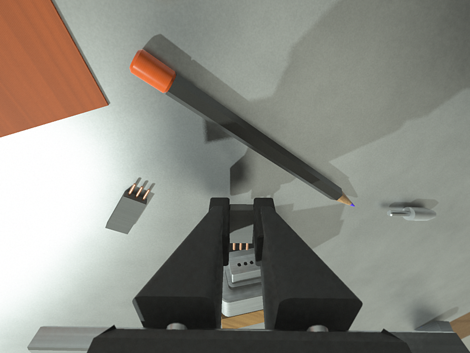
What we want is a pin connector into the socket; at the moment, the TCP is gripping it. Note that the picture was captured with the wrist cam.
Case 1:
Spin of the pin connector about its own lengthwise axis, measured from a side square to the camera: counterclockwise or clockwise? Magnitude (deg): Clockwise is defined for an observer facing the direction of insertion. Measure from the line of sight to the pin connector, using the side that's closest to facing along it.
Counterclockwise, 2°

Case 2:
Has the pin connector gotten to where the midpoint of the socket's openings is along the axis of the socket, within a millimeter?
No

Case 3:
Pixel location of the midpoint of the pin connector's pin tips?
x=240, y=249

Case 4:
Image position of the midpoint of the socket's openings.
x=245, y=263

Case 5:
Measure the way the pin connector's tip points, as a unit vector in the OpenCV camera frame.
[0.00, 0.83, 0.55]

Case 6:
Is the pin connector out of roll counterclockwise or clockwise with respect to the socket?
Clockwise

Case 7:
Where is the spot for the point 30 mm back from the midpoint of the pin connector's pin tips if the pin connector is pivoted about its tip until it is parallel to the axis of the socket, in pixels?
x=241, y=206

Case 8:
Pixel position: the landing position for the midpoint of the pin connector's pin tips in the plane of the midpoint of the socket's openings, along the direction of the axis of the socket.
x=240, y=258

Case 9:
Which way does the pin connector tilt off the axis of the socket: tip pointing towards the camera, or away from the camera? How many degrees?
Away, 1°

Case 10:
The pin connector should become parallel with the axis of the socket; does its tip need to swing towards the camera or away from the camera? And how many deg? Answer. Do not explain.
Towards, 1°

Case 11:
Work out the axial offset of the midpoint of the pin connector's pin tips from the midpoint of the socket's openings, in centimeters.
0.8 cm

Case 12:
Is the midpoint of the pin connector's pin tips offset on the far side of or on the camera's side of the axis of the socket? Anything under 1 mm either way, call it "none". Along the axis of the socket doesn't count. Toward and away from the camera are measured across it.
Far side
